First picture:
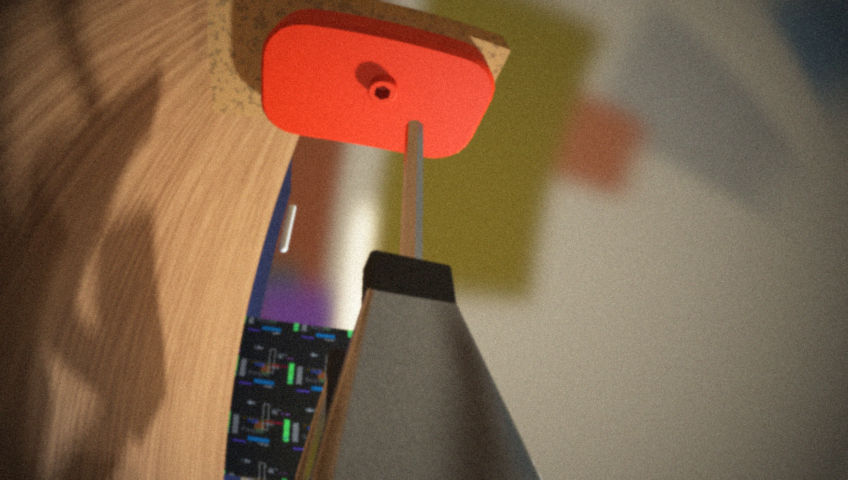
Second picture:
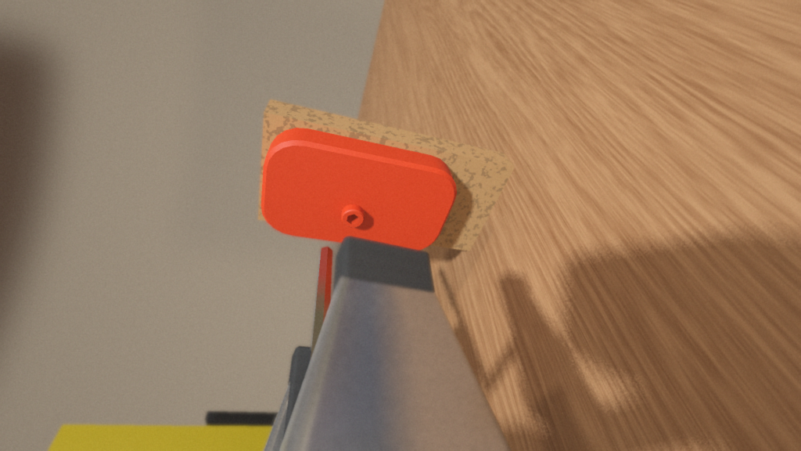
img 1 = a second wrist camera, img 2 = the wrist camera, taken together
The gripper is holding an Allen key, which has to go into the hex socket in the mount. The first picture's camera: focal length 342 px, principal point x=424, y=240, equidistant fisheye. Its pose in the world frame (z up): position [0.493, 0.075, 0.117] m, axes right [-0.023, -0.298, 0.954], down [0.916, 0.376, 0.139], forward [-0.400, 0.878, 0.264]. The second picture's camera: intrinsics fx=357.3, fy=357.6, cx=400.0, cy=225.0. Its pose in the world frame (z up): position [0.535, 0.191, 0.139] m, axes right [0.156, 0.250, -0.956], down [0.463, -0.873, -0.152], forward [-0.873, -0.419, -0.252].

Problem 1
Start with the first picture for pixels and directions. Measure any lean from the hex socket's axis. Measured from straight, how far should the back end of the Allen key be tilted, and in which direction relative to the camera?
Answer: 10°, toward the camera
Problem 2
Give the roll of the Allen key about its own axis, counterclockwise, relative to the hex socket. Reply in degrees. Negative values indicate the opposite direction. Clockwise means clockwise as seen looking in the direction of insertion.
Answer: -6
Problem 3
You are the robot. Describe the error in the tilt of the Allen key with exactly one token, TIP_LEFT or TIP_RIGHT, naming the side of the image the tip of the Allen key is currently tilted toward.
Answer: TIP_RIGHT
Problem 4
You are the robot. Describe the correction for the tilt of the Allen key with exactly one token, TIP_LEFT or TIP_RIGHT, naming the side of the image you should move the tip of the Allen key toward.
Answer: TIP_LEFT
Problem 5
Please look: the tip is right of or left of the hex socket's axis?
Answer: Right
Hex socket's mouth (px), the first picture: x=382, y=92
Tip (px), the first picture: x=414, y=124
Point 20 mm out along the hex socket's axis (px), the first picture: x=377, y=139
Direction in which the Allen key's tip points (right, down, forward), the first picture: [0.01, -0.91, 0.42]
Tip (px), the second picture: x=326, y=251
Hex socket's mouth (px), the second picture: x=352, y=219
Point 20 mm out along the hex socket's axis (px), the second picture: x=352, y=260
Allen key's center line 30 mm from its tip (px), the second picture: x=321, y=320
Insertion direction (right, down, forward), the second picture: [-0.10, -0.63, 0.77]
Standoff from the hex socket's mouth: 15 mm
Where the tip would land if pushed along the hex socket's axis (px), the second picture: x=328, y=221
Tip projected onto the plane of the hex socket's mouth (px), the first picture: x=413, y=91
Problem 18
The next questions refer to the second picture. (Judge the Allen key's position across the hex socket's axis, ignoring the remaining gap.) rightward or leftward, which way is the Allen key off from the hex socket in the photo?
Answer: leftward
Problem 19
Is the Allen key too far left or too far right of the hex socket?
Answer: left
